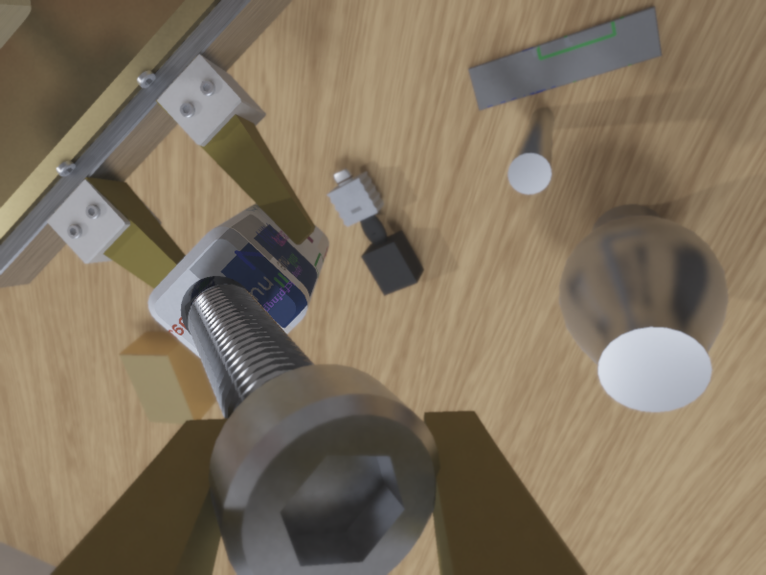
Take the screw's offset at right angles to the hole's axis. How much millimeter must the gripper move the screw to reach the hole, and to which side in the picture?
2.1 mm to the left
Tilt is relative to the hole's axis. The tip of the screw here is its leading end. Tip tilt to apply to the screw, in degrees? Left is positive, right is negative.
-23°
